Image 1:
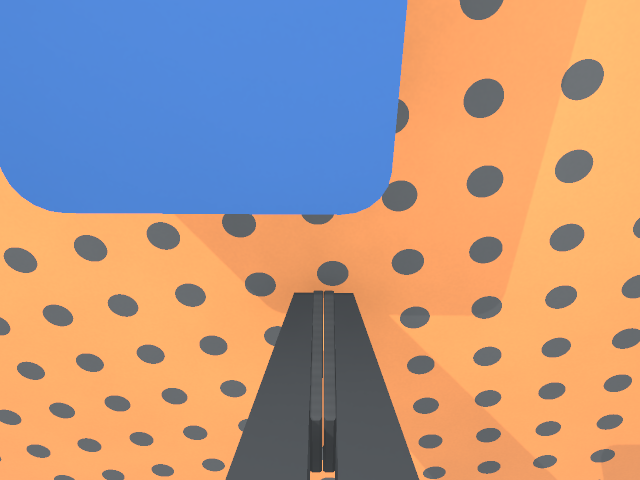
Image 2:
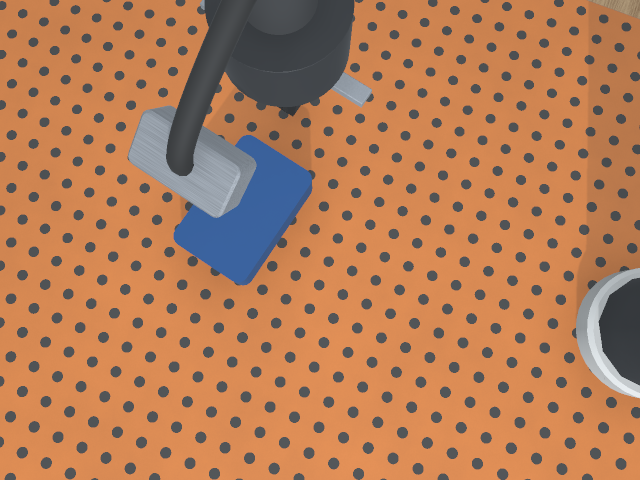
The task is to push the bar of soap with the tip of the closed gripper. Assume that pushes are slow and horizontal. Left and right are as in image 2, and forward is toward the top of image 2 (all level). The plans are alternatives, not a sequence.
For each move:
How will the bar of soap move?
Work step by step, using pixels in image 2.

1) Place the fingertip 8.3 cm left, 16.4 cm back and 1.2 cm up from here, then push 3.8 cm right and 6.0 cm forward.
Center of mass: [245, 211]
Path: [168, 324] to [225, 237]
Looking along the push, its line passes 0.1 cm left of the center of mass.
That leaves almost no lever to turn it.
Answer: It slides along with almost no turn.

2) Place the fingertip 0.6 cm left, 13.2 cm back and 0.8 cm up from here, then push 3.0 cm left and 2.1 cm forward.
Center of mass: [245, 211]
Path: [280, 277] to [237, 248]
Looking along the push, its line passes 2.5 cm left of the center of mass.
Pushing on the left turns it clockwise.
Answer: It slides, and turns clockwise by about 20° (seen from above).

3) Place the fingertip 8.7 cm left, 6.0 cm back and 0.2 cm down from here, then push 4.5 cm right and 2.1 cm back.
Center of mass: [245, 211]
Path: [172, 181] to [233, 209]
Looking along the push, its line passes 0.1 cm right of the center of mass.
That leaves almost no lever to turn it.
Answer: It slides along with almost no turn.

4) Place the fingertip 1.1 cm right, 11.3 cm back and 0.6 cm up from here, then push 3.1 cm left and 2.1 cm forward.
Center of mass: [245, 211]
Path: [306, 251] to [262, 223]
Looking along the push, its line passes 0.1 cm left of the center of mass.
That leaves almost no lever to turn it.
Answer: It slides along with almost no turn.

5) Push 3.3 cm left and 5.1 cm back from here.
Center of mass: [245, 211]
Path: [291, 103] to [246, 168]
Looking along the push, its line passes 2.0 cm right of the center of mass.
Pushing on the right turns it counterclockwise.
Answer: It slides, and turns counterclockwise by about 5° (seen from above).

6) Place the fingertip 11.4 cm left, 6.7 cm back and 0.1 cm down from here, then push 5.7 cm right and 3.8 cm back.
Center of mass: [245, 211]
Path: [136, 190] to [212, 241]
Looking along the push, its line passes 3.1 cm right of the center of mass.
Pushing on the right turns it counterclockwise.
Answer: It slides, and turns counterclockwise by about 25° (seen from above).
